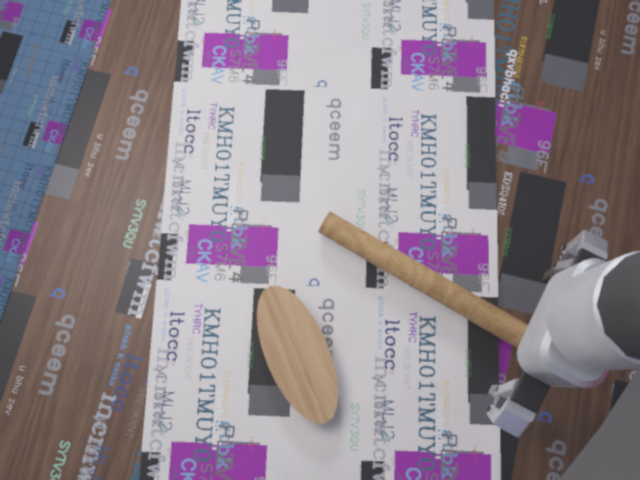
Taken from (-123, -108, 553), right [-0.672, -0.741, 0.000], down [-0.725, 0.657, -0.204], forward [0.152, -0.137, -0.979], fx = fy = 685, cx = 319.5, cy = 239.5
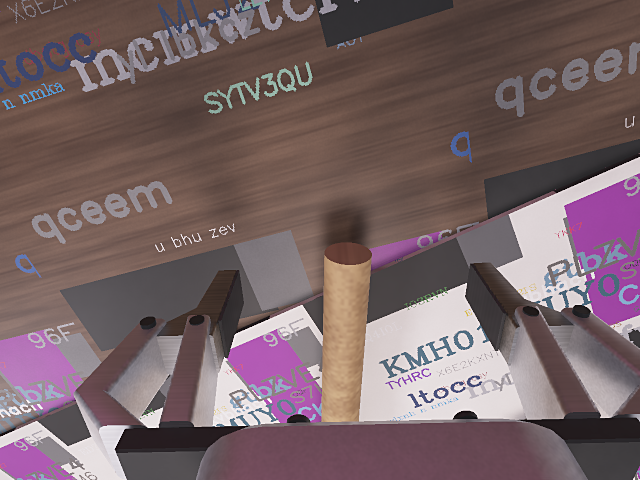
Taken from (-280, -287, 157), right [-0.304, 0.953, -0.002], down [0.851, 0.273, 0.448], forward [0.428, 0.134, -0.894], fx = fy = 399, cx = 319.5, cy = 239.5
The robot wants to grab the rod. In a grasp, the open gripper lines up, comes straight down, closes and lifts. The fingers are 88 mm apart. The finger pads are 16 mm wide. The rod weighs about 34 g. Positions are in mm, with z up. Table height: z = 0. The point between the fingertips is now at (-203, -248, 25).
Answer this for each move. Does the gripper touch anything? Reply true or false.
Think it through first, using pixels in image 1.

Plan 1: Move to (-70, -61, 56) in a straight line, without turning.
Path of the gripper's tip: (526, 336) to (221, 371)
Height above the table: 25 mm to 56 mm
Nothing is in the way.
Answer: false
